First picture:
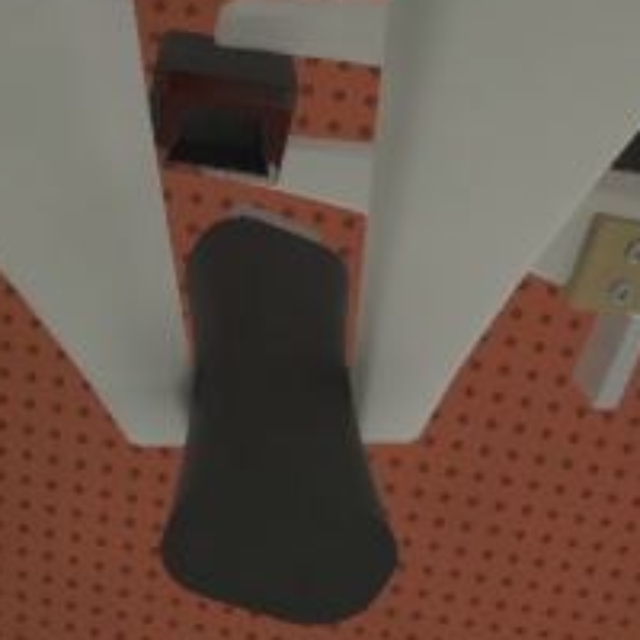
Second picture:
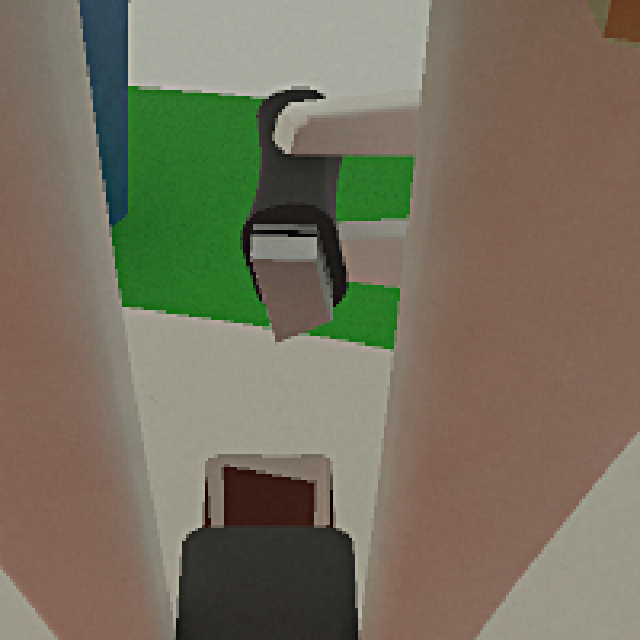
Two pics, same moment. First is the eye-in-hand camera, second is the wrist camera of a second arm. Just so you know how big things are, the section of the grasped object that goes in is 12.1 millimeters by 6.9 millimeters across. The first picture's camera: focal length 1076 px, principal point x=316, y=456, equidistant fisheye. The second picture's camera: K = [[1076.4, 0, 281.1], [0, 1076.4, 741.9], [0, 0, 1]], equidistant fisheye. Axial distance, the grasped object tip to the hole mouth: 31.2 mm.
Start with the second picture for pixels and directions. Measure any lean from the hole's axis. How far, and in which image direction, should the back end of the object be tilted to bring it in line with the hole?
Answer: 2° to the left

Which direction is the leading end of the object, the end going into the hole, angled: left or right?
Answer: left

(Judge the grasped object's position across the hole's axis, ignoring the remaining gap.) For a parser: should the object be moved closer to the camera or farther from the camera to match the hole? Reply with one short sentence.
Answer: It should be moved farther from the camera.

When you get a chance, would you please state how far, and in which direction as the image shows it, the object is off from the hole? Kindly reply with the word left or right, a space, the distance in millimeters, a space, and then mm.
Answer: right 2.4 mm

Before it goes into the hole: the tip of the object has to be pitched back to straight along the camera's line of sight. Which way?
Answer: Away from the lens

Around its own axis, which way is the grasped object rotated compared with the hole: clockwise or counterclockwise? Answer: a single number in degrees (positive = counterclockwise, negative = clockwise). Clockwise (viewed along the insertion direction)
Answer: -13

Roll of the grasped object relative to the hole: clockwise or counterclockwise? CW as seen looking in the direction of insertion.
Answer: Clockwise

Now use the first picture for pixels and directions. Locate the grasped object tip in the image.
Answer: x=265, y=243

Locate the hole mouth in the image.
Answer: x=221, y=141

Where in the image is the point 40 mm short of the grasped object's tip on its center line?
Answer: x=277, y=498

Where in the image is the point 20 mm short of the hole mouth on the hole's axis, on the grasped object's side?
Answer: x=222, y=210

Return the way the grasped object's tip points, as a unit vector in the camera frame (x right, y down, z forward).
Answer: [-0.06, -0.61, 0.79]

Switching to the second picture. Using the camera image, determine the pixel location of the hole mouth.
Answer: x=269, y=519

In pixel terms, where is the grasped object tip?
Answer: x=293, y=297

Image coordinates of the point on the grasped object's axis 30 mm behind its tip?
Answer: x=298, y=181

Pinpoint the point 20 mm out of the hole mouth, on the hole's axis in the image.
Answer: x=271, y=385

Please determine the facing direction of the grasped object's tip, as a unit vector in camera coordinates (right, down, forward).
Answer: [-0.03, 0.82, -0.57]

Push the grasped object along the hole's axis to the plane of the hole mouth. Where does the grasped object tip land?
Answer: x=296, y=489

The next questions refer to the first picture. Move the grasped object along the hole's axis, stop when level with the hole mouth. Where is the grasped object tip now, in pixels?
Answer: x=254, y=128
